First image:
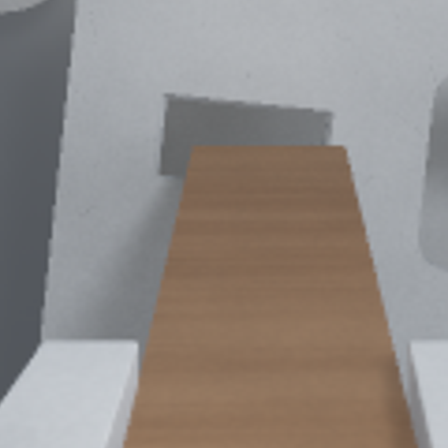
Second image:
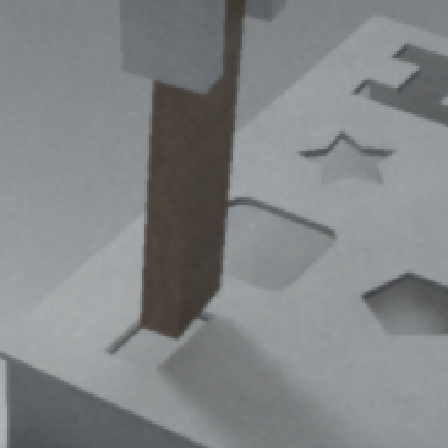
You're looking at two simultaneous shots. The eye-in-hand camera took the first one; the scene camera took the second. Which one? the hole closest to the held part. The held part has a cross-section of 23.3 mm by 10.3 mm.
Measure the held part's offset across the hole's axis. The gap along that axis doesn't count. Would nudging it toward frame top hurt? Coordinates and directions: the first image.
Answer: No

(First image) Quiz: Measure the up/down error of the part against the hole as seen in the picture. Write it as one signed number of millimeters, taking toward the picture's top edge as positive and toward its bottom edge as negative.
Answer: -3.2 mm

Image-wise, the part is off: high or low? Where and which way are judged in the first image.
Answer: Low

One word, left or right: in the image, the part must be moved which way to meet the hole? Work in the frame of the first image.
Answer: left

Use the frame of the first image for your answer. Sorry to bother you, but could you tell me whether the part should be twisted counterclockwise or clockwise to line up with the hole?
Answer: Clockwise

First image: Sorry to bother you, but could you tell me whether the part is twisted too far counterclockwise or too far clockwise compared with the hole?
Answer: Counterclockwise
